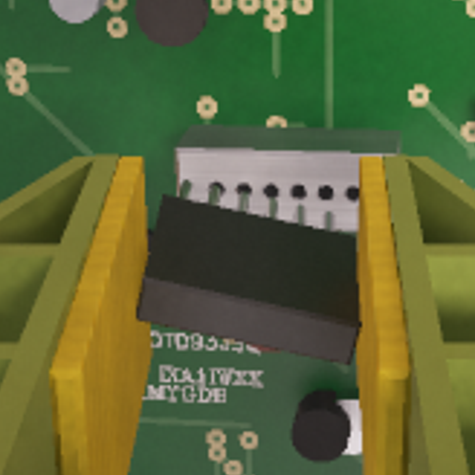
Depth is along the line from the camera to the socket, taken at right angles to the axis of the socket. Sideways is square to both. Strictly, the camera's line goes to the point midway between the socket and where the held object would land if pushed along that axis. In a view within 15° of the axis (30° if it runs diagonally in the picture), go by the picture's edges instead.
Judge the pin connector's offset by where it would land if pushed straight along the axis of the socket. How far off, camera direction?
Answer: 1.1 mm too close to the camera.
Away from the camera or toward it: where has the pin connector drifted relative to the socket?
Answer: Toward it
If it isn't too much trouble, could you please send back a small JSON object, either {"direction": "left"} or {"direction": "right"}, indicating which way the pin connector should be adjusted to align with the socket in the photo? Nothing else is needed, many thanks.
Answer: {"direction": "right"}
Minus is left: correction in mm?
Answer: 1.8 mm
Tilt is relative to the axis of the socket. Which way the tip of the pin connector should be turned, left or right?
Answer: It should be turned to the right.
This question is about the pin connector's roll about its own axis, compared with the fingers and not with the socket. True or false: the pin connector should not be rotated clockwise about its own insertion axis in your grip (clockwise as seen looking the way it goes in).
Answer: True
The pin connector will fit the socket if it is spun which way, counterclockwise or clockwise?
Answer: counterclockwise
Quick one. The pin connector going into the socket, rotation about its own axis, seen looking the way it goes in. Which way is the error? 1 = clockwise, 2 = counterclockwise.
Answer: 1
